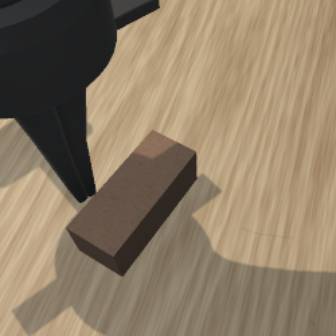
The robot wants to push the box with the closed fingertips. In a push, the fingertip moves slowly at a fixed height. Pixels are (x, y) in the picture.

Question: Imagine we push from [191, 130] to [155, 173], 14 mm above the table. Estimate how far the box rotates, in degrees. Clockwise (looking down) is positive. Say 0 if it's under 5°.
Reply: 0
